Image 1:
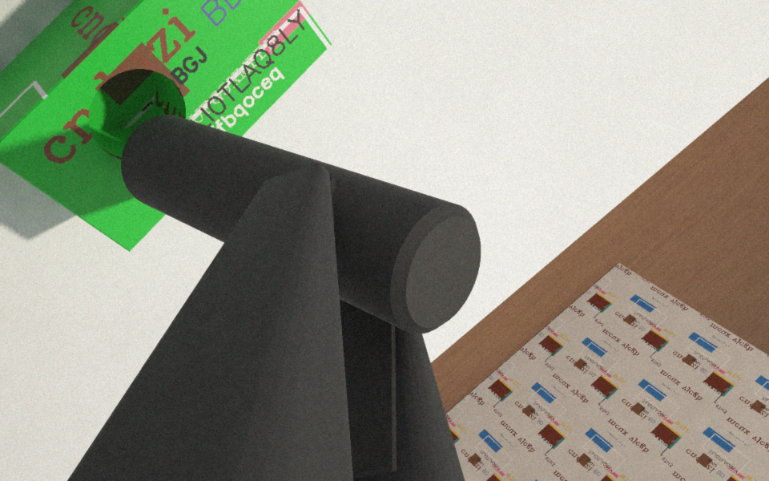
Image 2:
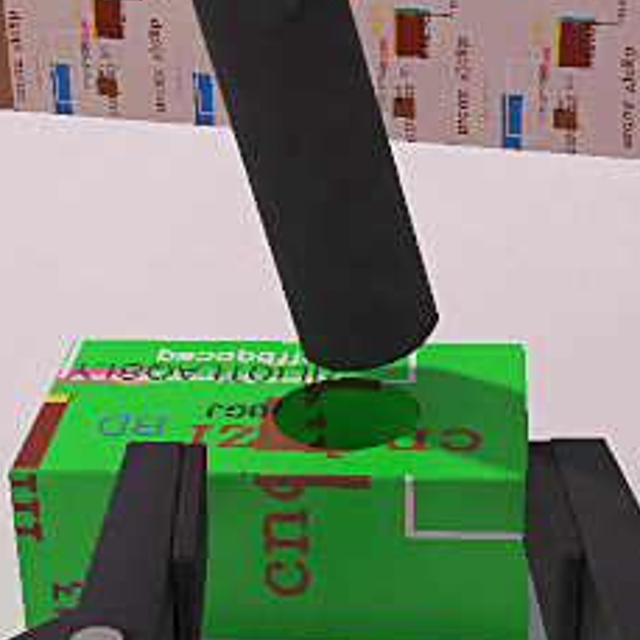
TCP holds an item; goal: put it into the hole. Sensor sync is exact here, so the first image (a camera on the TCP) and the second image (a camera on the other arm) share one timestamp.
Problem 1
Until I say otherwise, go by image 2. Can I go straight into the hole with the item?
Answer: Not yet. Swing the item's rear end 14 deg to the right, pivoting on its tip. Shift the item 3.5 mm to the left and 5.5 mm toward the viewer. Then push it straight in.
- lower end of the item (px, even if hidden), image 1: (161, 160)
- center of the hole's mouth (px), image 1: (139, 116)
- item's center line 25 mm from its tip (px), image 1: (241, 191)
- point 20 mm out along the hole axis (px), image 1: (179, 158)
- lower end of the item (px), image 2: (373, 342)
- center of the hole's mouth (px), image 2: (346, 412)
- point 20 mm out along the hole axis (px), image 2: (342, 261)
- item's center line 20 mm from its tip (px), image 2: (329, 195)
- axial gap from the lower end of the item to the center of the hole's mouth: 6.6 mm
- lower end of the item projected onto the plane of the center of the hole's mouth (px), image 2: (374, 390)
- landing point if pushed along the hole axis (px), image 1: (149, 146)
